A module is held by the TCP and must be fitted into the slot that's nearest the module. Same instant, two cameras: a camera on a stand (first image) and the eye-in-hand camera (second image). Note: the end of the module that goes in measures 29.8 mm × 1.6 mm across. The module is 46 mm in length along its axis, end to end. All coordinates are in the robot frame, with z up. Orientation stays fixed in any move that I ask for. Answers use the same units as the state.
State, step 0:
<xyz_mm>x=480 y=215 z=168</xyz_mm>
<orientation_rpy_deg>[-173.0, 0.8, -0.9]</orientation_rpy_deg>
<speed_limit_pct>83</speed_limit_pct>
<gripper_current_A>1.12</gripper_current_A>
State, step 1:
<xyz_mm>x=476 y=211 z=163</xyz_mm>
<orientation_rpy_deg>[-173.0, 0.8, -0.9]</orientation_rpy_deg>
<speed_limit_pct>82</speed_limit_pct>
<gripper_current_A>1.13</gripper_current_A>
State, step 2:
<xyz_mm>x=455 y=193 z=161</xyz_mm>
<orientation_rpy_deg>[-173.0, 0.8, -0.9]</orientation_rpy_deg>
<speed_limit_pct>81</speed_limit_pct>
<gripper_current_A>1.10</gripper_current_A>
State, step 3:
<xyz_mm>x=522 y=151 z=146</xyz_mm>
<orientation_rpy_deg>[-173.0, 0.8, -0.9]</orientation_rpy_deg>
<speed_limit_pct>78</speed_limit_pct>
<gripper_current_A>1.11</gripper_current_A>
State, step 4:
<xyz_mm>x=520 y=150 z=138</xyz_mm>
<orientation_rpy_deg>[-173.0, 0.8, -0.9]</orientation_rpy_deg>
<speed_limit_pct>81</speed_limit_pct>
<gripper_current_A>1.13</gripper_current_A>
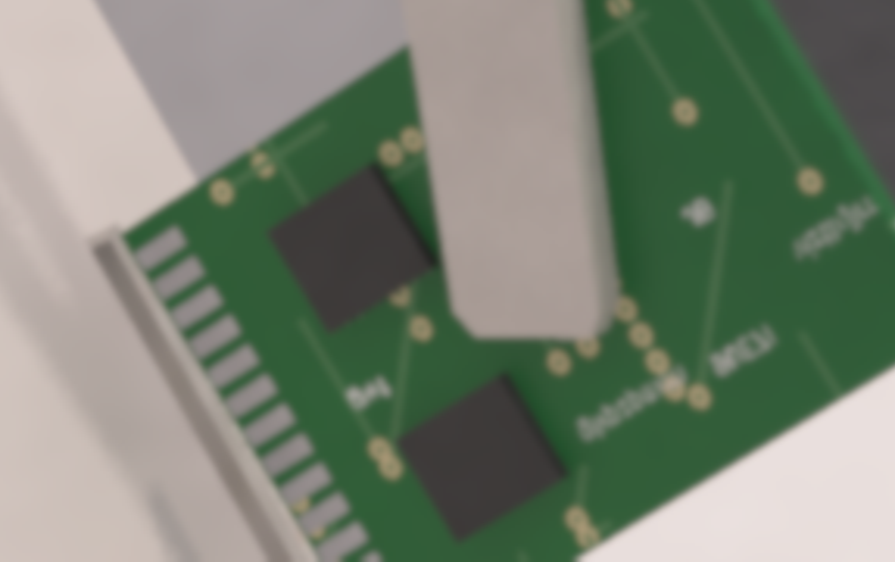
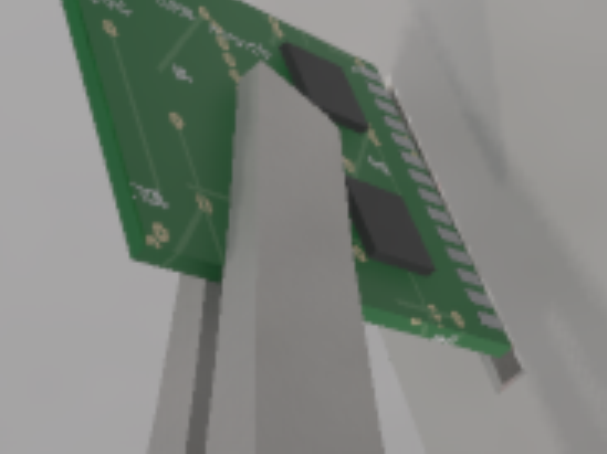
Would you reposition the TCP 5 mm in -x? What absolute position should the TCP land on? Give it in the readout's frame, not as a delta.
x=515 y=150 z=138
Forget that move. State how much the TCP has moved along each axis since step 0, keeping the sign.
x=40 y=-65 z=-30
